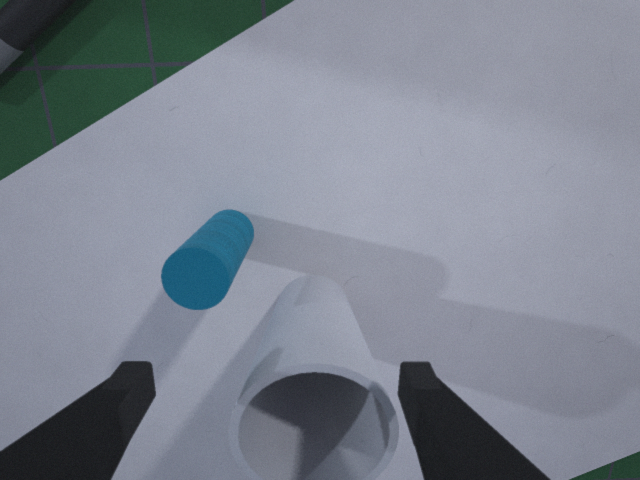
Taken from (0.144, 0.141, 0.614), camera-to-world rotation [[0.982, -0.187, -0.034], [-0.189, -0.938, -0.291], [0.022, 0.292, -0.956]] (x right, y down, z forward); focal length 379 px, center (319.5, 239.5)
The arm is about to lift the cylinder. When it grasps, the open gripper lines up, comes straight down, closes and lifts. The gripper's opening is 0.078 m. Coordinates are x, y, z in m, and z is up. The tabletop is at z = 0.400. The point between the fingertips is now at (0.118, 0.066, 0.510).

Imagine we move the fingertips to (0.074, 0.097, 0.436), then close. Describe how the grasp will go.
It's held firmly, and lifts cleanly.

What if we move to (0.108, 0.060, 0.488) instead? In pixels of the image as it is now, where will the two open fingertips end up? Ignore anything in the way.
(157, 362) and (362, 362)

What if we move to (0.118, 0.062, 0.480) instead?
(187, 338) and (383, 339)

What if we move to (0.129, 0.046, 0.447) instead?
(240, 327) and (398, 328)

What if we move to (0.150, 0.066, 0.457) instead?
(271, 290) and (443, 291)

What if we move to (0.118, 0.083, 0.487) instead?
(164, 300) and (379, 301)

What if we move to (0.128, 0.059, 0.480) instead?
(213, 340) and (407, 341)

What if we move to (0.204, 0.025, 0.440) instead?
(394, 329) and (542, 330)
